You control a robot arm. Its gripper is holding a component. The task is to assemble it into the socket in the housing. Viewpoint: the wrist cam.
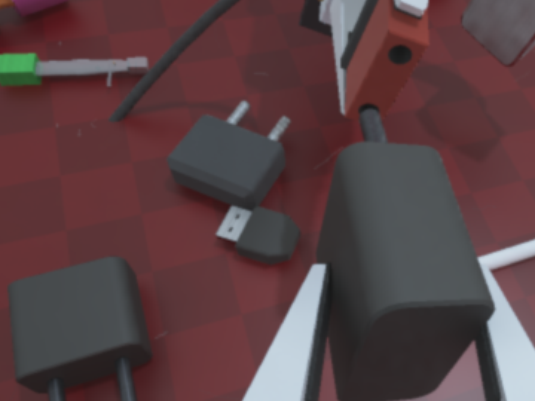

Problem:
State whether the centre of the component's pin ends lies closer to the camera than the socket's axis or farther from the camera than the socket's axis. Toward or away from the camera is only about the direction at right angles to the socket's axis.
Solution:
closer
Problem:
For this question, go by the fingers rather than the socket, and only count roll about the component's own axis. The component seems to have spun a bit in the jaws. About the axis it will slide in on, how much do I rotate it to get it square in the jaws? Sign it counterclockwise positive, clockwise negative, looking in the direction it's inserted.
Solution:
14.6°
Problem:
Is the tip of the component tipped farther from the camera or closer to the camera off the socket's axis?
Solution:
farther
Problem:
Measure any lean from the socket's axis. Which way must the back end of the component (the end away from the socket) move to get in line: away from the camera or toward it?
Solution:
Away from the camera
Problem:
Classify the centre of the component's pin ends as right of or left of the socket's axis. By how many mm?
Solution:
left, 5 mm
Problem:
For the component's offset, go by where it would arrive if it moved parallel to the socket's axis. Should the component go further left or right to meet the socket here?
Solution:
right
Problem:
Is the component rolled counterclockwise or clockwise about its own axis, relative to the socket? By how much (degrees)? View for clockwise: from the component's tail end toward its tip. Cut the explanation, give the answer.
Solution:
counterclockwise, 8.4 deg
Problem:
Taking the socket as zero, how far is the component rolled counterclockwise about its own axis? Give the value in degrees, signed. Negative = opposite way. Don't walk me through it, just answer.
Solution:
8.4
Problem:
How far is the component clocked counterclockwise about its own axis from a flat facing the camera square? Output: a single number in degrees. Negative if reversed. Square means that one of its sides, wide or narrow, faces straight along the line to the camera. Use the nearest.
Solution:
-21.6
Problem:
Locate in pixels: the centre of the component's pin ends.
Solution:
(359, 152)
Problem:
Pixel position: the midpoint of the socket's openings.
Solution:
(383, 84)
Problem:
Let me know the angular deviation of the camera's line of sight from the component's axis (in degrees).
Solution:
43.4 deg
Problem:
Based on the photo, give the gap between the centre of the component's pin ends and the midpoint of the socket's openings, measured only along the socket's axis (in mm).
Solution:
22 mm
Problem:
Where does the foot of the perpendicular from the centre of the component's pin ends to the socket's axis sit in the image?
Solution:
(383, 158)
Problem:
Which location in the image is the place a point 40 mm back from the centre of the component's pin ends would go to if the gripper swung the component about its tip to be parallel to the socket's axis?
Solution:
(354, 329)
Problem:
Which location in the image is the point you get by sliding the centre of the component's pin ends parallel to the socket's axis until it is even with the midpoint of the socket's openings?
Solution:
(362, 78)
